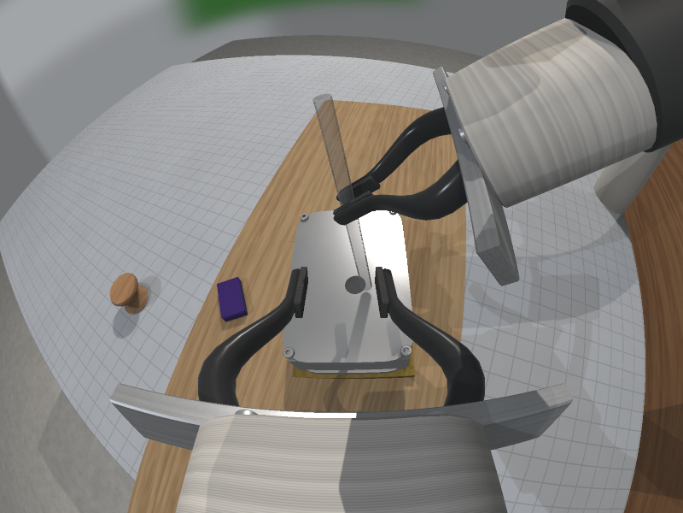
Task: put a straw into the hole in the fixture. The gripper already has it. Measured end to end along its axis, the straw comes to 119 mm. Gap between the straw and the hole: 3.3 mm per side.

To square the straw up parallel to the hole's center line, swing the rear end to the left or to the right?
right

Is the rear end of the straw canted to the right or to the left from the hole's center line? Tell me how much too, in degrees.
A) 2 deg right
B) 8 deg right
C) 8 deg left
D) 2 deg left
D

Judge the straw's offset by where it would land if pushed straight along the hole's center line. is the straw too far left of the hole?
no

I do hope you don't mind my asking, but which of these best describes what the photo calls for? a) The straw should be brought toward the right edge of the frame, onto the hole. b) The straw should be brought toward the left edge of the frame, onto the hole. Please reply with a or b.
b

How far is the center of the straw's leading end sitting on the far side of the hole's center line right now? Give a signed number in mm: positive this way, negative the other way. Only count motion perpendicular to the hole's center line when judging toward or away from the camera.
-5.2

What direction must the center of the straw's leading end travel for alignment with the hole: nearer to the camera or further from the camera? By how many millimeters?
further, 5.2 mm

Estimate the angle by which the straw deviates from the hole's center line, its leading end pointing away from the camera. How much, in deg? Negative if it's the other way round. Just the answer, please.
-5

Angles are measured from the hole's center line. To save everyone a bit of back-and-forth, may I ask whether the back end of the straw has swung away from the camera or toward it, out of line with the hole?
Away

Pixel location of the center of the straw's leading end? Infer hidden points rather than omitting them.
(366, 286)

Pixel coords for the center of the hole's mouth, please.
(355, 284)

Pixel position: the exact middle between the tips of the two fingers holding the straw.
(339, 208)

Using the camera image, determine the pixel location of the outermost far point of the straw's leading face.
(365, 281)

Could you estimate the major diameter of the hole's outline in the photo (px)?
21 px

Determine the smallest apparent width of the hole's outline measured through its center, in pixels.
18 px

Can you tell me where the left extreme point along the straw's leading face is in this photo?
(361, 287)

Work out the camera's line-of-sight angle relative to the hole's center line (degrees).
29 deg

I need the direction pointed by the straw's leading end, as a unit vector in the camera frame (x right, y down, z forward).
[0.19, 0.63, 0.76]

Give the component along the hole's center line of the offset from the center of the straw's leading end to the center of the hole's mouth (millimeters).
5.1 mm

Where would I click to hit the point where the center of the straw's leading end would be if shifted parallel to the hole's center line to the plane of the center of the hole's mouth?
(367, 289)

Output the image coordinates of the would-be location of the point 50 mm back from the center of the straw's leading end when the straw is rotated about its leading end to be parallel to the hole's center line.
(359, 237)

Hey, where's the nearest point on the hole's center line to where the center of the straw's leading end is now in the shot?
(354, 281)
